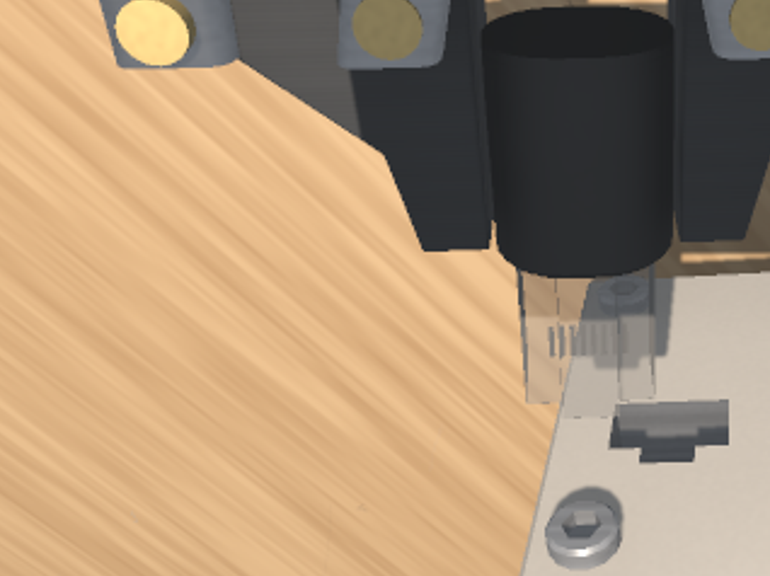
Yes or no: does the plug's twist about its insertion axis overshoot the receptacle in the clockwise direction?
No

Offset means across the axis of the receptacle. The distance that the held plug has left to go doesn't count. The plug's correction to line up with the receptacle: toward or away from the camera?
Away

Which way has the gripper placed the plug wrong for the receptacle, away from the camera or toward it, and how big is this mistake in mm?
Toward the camera, 4.6 mm.

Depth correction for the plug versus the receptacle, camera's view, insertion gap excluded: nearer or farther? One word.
farther

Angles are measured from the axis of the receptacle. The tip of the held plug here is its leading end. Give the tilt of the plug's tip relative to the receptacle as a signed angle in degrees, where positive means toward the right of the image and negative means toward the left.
-6°

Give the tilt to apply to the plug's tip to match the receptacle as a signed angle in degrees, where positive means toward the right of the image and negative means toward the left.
+6°

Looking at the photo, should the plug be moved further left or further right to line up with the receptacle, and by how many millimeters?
Further right, 7.1 mm
